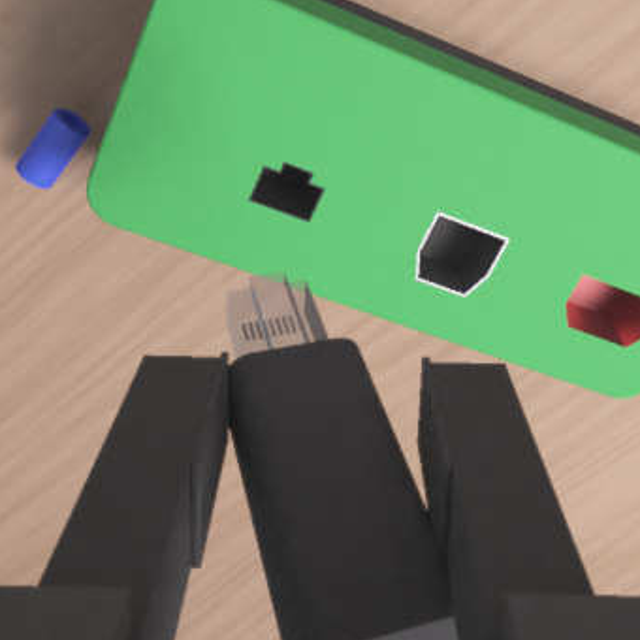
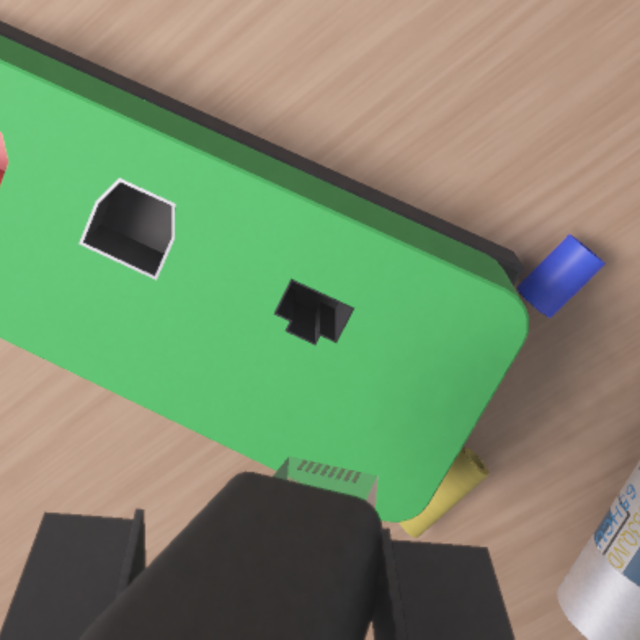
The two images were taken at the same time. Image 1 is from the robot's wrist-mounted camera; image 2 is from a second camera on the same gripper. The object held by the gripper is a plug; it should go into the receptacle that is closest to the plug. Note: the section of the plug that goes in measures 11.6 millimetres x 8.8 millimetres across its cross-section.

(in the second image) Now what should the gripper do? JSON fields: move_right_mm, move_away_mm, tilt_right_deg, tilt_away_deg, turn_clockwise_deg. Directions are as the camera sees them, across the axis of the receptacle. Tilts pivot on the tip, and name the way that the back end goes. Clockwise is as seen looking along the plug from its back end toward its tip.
{"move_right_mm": -3.6, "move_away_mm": -4.2, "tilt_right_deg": 13, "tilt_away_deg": 13, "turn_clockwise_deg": 22}

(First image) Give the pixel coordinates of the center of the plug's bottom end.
(265, 301)

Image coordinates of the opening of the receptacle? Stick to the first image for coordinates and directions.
(286, 194)

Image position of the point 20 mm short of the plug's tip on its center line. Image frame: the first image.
(300, 406)

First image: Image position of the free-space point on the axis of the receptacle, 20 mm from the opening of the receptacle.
(288, 241)

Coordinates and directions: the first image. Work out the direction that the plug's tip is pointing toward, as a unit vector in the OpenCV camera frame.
[-0.30, -0.57, 0.77]

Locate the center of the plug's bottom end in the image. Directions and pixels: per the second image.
(331, 490)

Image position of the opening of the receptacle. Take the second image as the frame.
(313, 311)

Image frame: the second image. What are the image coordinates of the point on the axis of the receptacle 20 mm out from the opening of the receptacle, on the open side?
(310, 360)

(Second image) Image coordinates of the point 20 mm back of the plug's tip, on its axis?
(287, 561)

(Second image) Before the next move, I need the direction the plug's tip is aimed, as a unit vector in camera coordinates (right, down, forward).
[0.38, 0.03, 0.92]

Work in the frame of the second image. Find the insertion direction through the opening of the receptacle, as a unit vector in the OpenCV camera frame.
[0.17, -0.20, 0.96]

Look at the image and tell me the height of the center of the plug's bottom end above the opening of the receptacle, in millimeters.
47

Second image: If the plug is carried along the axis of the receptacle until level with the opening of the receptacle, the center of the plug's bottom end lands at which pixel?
(332, 333)

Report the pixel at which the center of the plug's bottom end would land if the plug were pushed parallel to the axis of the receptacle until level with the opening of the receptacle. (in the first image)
(268, 174)

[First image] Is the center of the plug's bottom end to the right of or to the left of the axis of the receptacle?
left

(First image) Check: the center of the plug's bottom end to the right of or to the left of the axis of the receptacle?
left
